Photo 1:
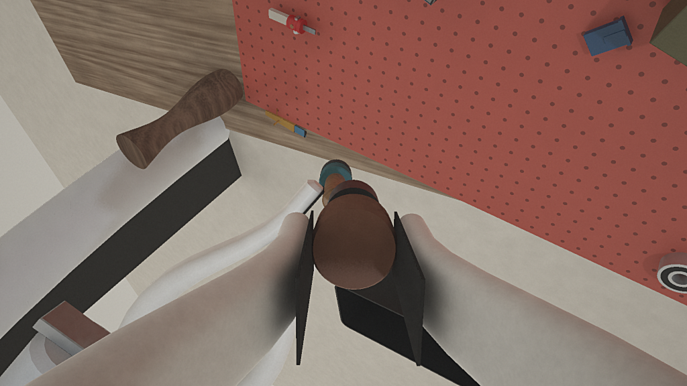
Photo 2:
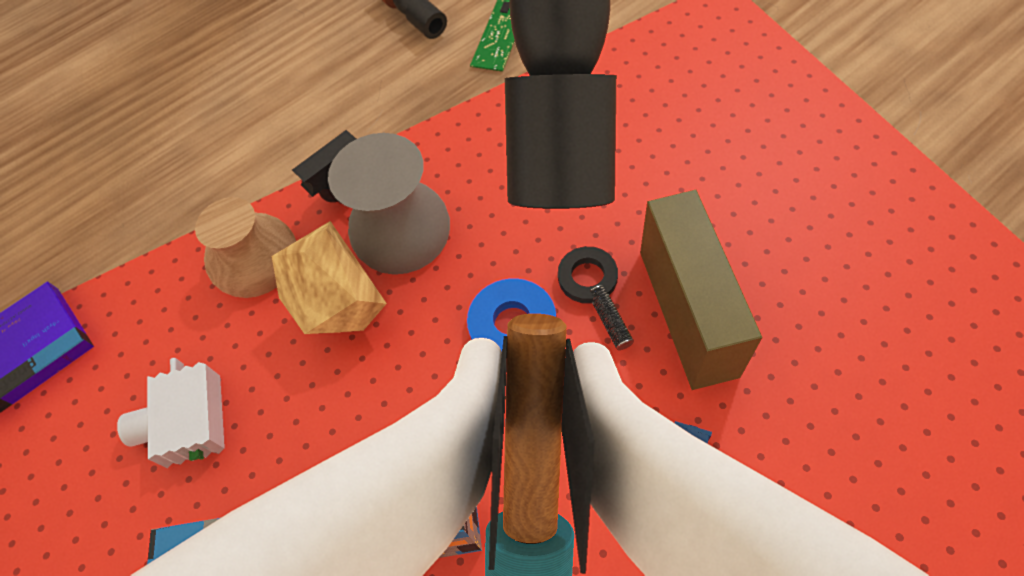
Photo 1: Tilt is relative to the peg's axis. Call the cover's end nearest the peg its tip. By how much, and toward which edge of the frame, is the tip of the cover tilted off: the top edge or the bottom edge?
3° toward the bottom edge
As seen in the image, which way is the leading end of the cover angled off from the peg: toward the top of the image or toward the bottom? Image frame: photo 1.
bottom
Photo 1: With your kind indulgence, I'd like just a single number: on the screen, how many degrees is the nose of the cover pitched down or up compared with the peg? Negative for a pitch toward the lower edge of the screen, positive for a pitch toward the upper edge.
-3°
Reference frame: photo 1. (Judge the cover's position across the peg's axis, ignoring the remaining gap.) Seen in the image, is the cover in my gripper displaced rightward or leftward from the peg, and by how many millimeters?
Rightward, 7 mm
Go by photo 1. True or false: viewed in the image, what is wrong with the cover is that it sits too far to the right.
True
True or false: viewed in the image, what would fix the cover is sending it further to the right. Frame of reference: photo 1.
False
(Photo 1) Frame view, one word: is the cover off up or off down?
up
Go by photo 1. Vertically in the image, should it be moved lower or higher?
Lower
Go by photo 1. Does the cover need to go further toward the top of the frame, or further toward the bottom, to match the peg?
Further toward the bottom
